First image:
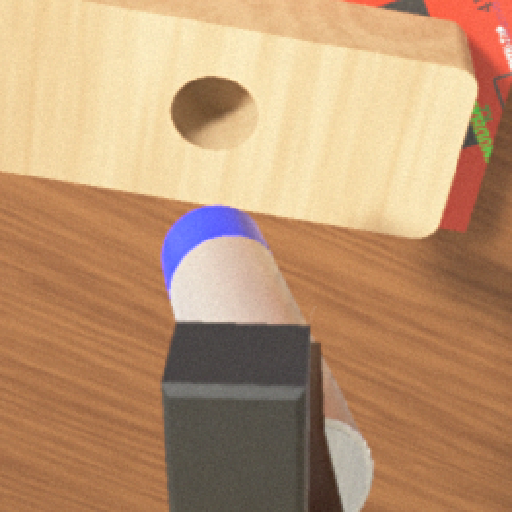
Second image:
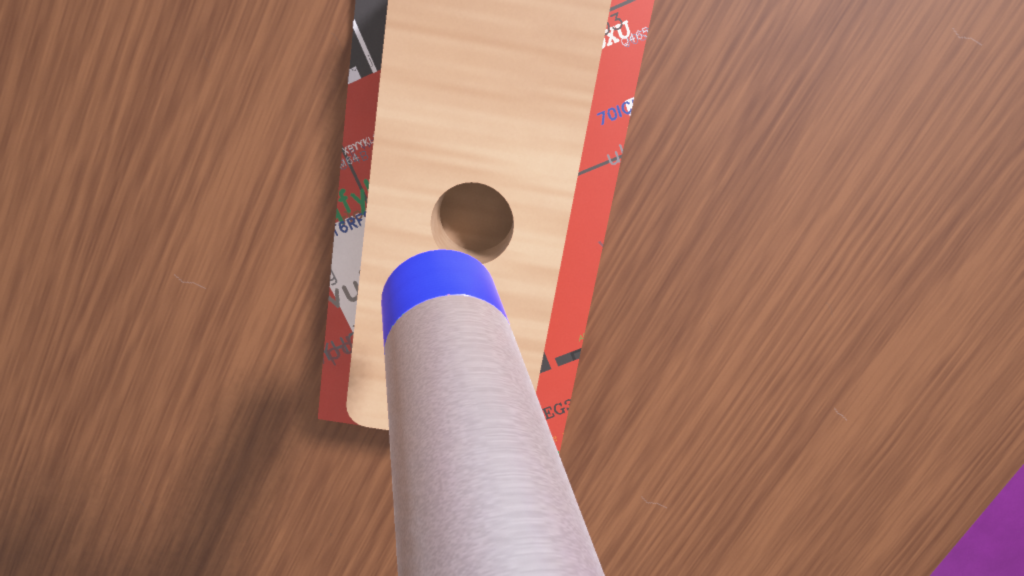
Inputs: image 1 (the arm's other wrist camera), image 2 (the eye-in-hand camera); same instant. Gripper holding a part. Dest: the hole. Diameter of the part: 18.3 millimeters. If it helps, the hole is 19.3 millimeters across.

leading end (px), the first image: (212, 251)
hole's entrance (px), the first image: (214, 114)
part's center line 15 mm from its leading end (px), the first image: (227, 290)
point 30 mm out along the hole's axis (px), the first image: (192, 195)
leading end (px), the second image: (439, 298)
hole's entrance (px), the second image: (472, 224)
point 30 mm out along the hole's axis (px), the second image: (461, 248)
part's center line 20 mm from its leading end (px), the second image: (456, 379)
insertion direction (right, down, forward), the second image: [0.00, -0.25, 0.97]
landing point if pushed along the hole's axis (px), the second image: (461, 248)
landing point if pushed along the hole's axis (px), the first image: (240, 124)

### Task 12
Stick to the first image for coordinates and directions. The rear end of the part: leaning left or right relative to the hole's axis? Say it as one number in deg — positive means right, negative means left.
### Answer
14

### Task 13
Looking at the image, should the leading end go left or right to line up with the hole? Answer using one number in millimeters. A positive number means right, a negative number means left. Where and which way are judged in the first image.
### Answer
-6.1

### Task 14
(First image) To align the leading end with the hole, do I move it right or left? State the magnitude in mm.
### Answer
6.1 mm left

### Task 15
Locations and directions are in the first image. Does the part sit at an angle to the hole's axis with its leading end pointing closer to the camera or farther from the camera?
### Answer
farther

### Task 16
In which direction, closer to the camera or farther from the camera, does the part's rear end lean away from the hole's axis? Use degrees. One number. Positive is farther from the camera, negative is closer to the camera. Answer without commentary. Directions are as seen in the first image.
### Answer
-17

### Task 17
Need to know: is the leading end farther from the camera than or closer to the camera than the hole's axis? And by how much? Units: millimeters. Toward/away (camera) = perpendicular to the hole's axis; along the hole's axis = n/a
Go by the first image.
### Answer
1.2 mm farther

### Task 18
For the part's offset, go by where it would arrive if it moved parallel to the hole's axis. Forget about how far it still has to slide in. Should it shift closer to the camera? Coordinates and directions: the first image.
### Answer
Yes

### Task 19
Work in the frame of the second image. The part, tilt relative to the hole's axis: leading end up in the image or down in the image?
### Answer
up
